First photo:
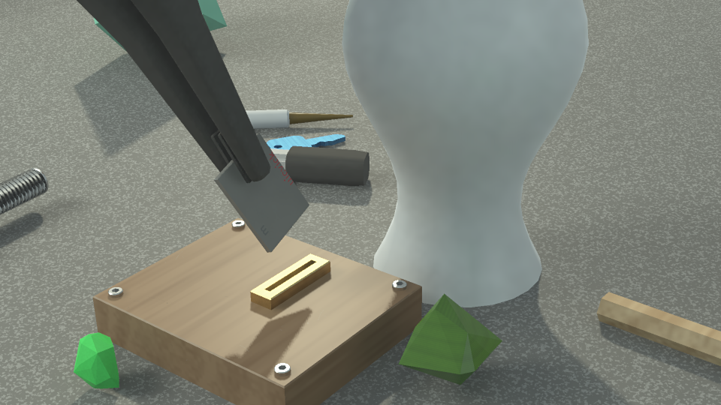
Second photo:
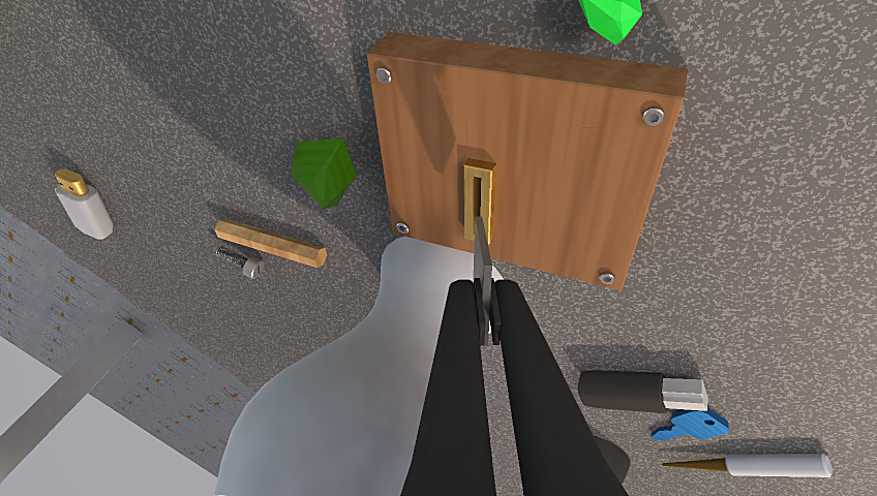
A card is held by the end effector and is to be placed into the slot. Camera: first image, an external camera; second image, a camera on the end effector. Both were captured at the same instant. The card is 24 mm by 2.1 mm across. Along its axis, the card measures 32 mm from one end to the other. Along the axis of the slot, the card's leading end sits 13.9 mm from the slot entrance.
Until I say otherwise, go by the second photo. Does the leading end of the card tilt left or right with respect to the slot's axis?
Left
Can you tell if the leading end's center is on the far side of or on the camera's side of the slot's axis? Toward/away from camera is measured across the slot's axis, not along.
Far side
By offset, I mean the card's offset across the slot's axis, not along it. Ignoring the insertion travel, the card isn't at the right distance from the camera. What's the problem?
It's too far from the camera.
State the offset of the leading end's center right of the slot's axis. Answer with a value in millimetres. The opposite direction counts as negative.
6.5
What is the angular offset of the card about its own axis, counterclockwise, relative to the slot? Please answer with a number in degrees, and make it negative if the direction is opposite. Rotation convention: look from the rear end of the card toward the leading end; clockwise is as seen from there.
1
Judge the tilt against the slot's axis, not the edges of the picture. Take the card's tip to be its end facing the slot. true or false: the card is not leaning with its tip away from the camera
false
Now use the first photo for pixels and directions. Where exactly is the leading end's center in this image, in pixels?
(289, 228)
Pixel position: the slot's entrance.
(291, 275)
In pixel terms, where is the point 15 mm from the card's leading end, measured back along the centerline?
(265, 195)
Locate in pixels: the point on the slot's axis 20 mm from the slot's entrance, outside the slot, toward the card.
(288, 222)
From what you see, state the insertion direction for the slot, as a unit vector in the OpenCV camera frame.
[0.01, 0.89, 0.45]
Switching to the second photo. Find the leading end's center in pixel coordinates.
(477, 252)
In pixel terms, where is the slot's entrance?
(476, 207)
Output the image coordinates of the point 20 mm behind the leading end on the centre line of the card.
(482, 284)
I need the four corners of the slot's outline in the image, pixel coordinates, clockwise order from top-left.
(473, 176), (481, 178), (480, 236), (473, 234)
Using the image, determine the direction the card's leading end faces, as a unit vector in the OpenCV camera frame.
[0.00, -0.43, 0.90]
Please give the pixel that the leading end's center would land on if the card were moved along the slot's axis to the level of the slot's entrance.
(491, 223)
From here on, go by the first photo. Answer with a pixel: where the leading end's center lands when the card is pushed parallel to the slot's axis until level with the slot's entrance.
(290, 264)
